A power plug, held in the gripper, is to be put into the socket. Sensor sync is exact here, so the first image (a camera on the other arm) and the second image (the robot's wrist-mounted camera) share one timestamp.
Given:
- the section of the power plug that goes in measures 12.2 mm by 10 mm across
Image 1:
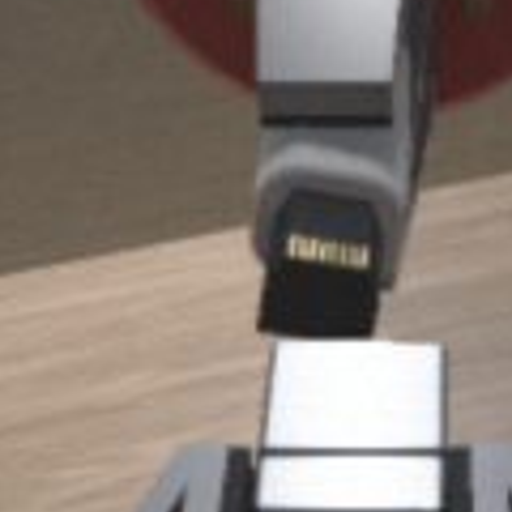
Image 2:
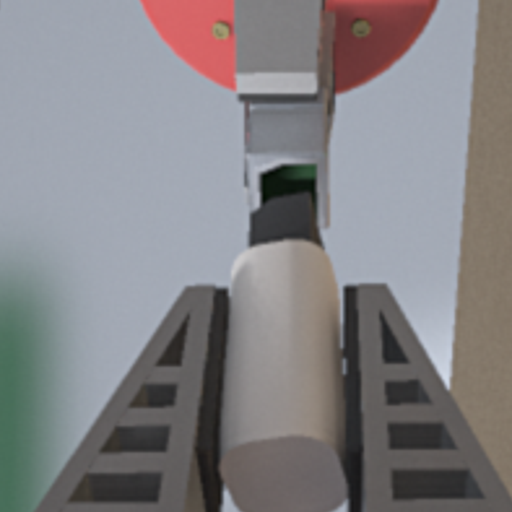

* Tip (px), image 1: [319, 304]
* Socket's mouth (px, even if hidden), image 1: [360, 402]
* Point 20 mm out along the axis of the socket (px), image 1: [368, 281]
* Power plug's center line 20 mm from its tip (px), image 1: [330, 202]
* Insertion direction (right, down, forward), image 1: [-0.01, 0.68, -0.73]
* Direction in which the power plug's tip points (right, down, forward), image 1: [-0.01, 0.67, -0.74]
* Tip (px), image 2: [287, 227]
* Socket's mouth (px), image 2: [288, 193]
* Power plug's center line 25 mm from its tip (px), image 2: [286, 335]
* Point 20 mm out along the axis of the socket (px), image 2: [286, 266]
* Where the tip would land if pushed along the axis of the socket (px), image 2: [289, 170]
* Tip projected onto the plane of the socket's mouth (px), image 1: [310, 404]

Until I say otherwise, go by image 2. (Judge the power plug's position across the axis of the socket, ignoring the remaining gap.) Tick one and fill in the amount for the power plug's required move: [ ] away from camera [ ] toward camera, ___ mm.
Away from camera, 4.9 mm

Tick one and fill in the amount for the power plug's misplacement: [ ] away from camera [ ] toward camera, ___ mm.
Toward camera, 4.9 mm

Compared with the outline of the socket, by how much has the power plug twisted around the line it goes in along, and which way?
Anticlockwise, 11°.
